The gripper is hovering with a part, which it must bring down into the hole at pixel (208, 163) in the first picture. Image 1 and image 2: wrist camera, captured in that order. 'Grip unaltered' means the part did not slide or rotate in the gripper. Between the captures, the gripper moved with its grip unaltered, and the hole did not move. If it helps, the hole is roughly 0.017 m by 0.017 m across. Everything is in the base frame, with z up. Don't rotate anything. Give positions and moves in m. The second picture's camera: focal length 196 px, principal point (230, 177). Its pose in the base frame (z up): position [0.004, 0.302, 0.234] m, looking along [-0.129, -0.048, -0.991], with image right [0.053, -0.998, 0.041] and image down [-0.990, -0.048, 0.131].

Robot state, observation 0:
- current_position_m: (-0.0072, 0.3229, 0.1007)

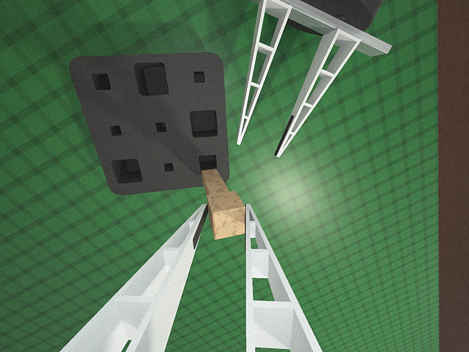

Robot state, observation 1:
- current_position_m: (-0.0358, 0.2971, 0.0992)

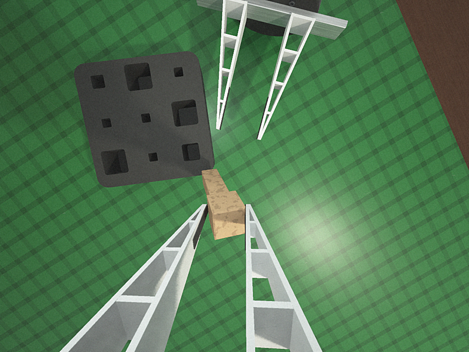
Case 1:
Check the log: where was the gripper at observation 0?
(-0.0072, 0.3229, 0.1007)

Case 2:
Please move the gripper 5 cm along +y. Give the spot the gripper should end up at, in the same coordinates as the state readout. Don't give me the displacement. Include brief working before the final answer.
Now at (-0.0358, 0.2971, 0.0992)
Move by (0.0000, 0.0500, 0.0000)
x: -0.0358 + 0.0000 = -0.0358
y: 0.2971 + 0.0500 = 0.3471
z: 0.0992 + 0.0000 = 0.0992
=> (-0.0358, 0.3471, 0.0992)
